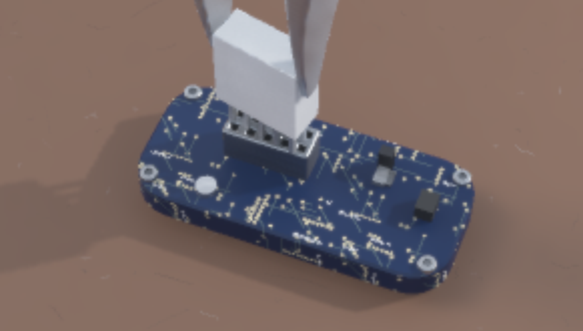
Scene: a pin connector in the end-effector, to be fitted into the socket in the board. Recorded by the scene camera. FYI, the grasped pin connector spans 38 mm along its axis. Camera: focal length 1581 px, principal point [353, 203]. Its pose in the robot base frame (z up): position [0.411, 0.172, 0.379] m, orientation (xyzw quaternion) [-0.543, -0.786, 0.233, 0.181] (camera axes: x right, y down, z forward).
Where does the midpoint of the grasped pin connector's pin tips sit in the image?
[267, 129]

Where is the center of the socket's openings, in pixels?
[271, 129]

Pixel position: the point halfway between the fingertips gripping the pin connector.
[264, 69]

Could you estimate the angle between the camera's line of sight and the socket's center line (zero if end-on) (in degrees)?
37°

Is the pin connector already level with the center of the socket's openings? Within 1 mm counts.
yes

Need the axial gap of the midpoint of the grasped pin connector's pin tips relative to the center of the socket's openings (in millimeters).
0 mm

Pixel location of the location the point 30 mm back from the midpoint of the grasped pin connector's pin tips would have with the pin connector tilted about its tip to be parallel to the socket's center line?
[265, 61]

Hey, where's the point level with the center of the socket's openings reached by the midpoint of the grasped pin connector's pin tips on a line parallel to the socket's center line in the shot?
[267, 129]

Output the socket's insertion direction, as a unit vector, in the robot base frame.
[0.00, 0.00, -1.00]

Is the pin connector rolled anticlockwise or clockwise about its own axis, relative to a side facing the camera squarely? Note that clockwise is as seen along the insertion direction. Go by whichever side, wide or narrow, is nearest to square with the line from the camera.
clockwise

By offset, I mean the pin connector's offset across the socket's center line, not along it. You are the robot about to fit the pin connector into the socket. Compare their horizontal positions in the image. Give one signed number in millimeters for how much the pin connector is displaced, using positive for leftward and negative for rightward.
+1 mm

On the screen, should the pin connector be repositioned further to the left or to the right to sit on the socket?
It should be repositioned further to the right.

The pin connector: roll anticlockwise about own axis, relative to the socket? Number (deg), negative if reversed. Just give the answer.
-13

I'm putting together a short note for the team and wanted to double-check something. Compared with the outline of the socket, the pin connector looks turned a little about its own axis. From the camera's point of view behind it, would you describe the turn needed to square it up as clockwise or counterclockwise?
Counterclockwise

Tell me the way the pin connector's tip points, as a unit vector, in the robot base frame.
[0.00, 0.00, -1.00]

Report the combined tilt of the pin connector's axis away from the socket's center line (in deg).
0°
